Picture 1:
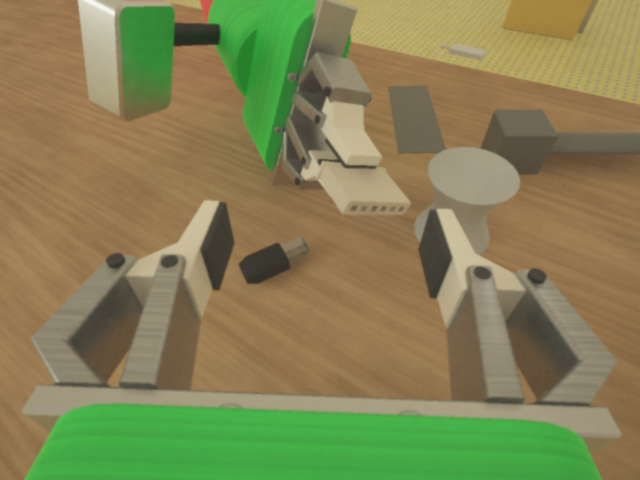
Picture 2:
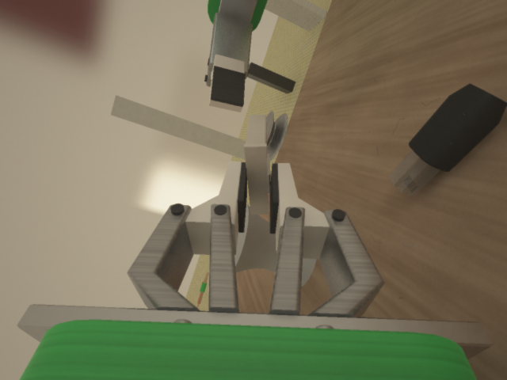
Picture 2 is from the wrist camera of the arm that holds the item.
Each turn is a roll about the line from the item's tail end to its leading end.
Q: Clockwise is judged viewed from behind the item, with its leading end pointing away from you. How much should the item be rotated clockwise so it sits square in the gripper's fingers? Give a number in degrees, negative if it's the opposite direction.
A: 4
